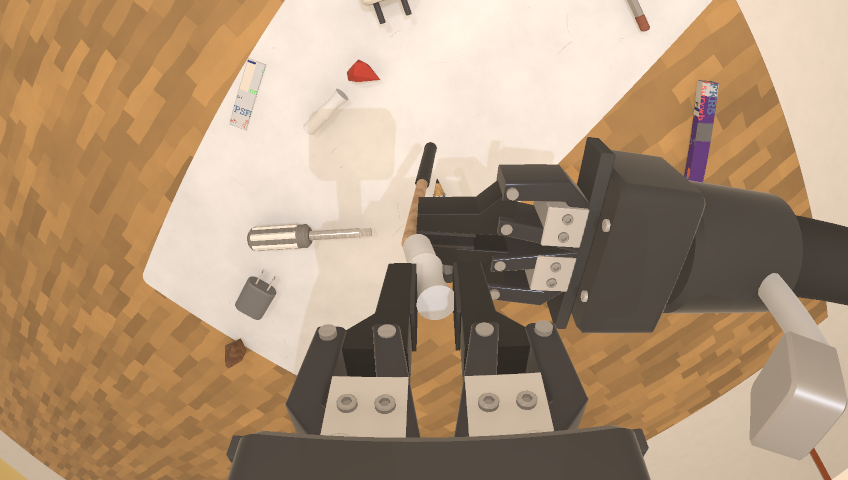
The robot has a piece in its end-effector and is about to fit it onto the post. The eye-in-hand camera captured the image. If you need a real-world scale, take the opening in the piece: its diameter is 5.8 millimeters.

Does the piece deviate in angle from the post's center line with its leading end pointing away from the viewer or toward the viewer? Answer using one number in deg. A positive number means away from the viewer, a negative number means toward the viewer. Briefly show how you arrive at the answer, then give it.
Leading end at (416, 246)
30 mm back along its center line: (431, 286)
If it were straight, that would be at (407, 295)
The difference has a component of 11.2 px toward the viewer
At about 2.46 px/mm, that's 11.2 / 2.46 = 4.6 mm
Its rear end leans asin(4.6 / 30) = 9° that way, so its leading end points away from the viewer
Final answer: 9
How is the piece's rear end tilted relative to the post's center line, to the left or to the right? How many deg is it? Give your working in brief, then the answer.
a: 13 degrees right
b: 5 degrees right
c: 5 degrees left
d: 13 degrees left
Leading end at (416, 246)
30 mm back along its center line: (431, 286)
If it were straight, that would be at (407, 295)
The difference has a component of 21.3 px to the right
At about 3.12 px/mm, that's 21.3 / 3.12 = 6.8 mm
Its rear end leans asin(6.8 / 30) = 13° that way, so its leading end points to the left
Final answer: a
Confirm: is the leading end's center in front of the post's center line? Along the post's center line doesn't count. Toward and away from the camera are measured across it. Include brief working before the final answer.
Leading end at (416, 246), post at (407, 244)
Gap along the axis ≈ 2.8 mm
Pushed straight on, it lands at (417, 242)
Its miss has a component of 3.8 px toward the viewer
Scale that way ≈ 2.2 px/mm
Offset = 3.8 / 2.2 = 1.7 mm
Final answer: Yes
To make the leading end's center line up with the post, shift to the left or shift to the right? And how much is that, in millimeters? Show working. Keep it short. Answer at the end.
Leading end at (416, 246), post at (407, 244)
Gap along the axis ≈ 2.8 mm
Pushed straight on, it lands at (417, 242)
Its miss has a component of 9.2 px to the right
Scale that way ≈ 2.6 px/mm
Offset = 9.2 / 2.6 = 3.5 mm
Final answer: 3.5 mm left
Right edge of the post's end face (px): (414, 245)
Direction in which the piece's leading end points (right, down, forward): [-0.16, -0.41, 0.90]
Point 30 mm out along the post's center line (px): (396, 291)
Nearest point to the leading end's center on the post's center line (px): (407, 248)
